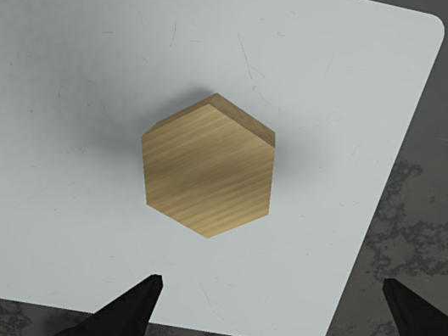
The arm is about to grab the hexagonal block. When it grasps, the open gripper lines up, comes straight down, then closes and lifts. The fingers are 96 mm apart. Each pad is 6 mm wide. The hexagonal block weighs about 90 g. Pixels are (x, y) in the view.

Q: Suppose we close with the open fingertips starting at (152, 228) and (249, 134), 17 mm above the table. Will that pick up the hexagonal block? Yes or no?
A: No
